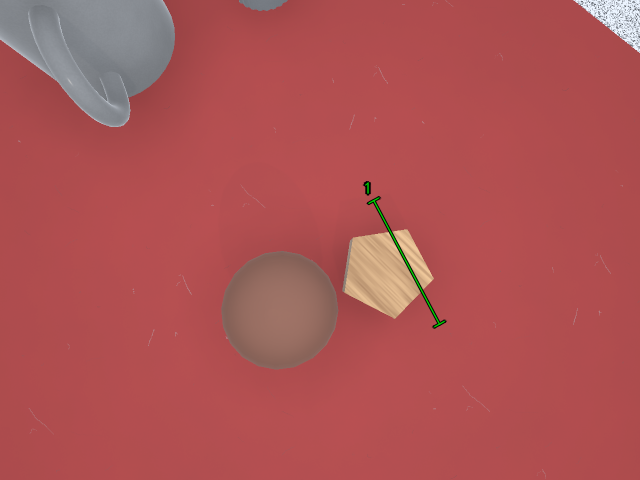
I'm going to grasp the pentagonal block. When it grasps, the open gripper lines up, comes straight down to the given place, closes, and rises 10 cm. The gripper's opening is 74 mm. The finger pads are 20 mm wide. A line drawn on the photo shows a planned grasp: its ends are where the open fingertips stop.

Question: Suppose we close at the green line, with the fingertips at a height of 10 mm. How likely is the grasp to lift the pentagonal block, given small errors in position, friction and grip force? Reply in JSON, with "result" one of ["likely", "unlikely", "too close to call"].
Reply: {"result": "likely"}
